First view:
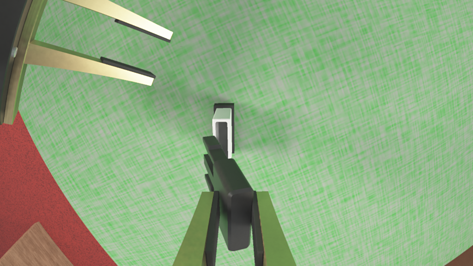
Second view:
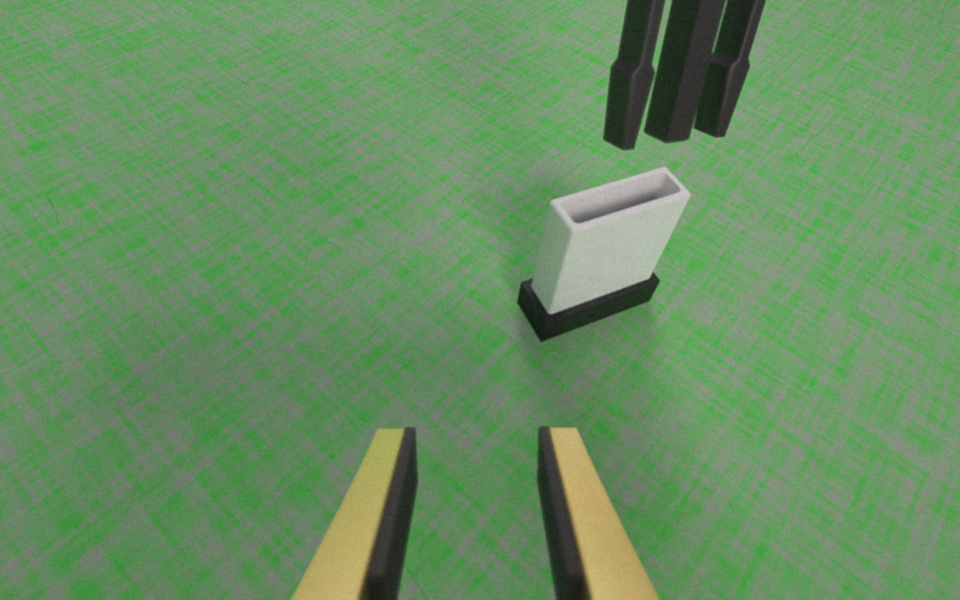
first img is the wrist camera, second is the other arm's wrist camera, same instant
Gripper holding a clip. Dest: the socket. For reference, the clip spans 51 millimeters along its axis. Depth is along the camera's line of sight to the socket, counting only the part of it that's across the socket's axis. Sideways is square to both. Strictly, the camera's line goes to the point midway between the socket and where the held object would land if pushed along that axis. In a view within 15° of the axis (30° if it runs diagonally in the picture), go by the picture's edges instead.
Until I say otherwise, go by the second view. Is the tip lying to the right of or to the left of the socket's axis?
Right
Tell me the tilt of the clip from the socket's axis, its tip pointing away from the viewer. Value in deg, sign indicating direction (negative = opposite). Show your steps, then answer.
If it were straight, the clip would be seen about 56° from end-on
It's seen about 73° from end-on
Its back end leans 73 - 56 = 17° away from the viewer, so its tip points toward the viewer
Answer: -17
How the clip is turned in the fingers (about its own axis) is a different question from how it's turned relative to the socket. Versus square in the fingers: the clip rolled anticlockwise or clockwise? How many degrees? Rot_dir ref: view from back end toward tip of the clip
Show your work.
Across its tip, its midline runs from (654, 132) to (677, 143)
Square in the fingers, that would run from (653, 132) to (677, 143)
So it's rolled about 1° clockwise
Answer: Clockwise, 1°
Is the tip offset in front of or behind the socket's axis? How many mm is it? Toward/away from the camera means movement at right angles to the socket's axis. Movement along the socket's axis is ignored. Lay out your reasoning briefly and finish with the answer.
The second view: tip at (665, 137), socket at (622, 196)
The first view: tip at (209, 157), socket at (221, 144)
Let g be the gap along the axis, d the offset away from the second view's camera, and s the offset to the right in the second view
s ≈ 3.9 mm
In the second view it looks 12.7 mm out along the axis: 0.76 g + 0.65 d - 0.01 s = 12.7
In the first view it looks -5.3 mm across the axis (right is positive): 0.79 d - 0.62 s = -5.3
Solving: g = 19.9 mm, d = -3.6 mm
Answer: In front, 3.6 mm
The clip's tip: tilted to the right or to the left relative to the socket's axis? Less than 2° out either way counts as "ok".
Right
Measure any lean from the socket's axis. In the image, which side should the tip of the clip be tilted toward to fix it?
Left
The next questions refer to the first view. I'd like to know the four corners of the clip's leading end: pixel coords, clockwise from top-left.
(202, 136), (214, 135), (216, 176), (204, 178)
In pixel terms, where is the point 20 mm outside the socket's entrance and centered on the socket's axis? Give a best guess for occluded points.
(219, 157)
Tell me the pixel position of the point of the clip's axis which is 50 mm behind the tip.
(239, 222)
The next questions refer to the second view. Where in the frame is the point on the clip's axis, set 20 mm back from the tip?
(693, 21)
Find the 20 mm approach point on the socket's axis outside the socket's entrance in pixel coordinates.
(649, 121)
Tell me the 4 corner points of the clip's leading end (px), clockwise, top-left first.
(601, 139), (702, 126), (726, 136), (623, 150)
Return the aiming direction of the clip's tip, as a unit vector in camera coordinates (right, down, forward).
[-0.05, 0.82, 0.57]
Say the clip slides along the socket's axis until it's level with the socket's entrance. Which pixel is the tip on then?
(635, 213)
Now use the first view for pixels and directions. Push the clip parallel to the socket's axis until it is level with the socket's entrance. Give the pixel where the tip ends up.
(212, 144)
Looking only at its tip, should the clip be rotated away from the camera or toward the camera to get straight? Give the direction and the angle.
Away from the camera, 4°
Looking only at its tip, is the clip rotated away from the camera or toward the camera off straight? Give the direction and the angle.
Toward the camera, 4°
